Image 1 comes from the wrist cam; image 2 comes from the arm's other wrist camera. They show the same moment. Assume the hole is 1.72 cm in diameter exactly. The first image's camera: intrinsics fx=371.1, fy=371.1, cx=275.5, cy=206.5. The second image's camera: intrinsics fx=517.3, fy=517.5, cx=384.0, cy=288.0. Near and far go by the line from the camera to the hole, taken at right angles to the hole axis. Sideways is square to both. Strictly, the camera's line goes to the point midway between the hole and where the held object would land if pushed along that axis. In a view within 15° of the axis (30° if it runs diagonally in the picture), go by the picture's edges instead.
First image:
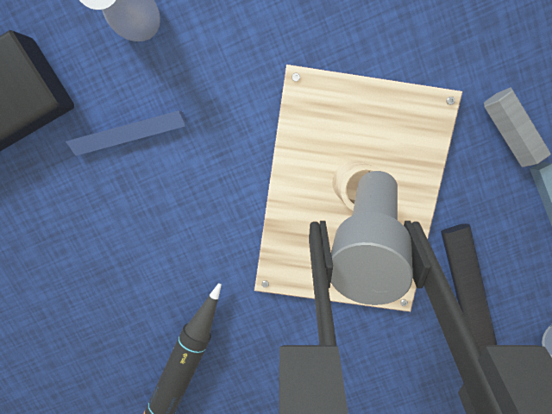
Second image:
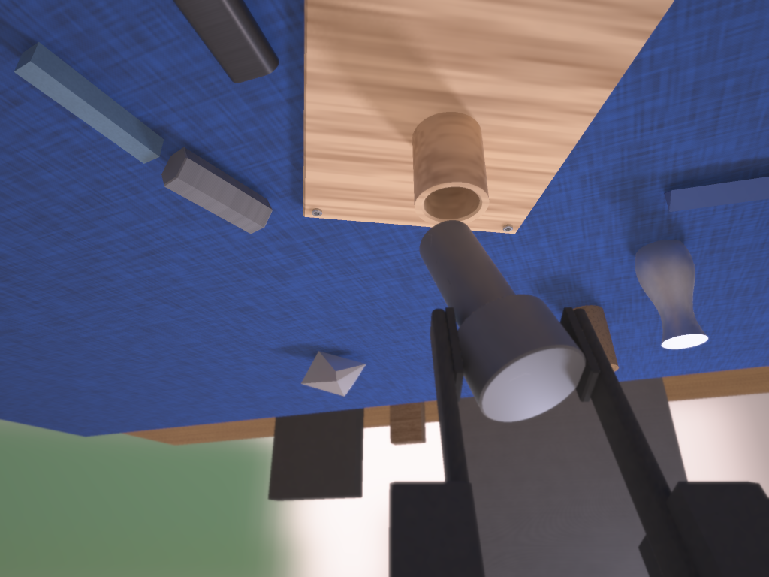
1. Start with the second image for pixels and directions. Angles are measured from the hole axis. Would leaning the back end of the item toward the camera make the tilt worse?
Yes
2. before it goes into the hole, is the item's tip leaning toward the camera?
no
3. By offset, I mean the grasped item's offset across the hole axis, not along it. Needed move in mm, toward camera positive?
2.7 mm
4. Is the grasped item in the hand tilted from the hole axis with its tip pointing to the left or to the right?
left
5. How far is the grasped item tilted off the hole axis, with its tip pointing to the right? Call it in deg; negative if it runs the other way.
-19
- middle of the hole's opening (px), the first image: [365, 189]
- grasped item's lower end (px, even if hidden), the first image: [377, 186]
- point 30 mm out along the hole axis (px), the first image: [383, 201]
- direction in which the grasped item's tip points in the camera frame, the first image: [0.27, -0.53, 0.80]
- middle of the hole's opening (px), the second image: [451, 205]
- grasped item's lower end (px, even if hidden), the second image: [444, 241]
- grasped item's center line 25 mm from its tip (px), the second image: [477, 294]
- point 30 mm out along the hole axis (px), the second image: [457, 293]
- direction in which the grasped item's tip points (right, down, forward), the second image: [-0.27, -0.64, 0.72]
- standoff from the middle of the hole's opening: 10.9 mm
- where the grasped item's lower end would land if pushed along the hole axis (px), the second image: [442, 211]
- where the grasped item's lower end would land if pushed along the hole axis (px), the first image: [371, 183]
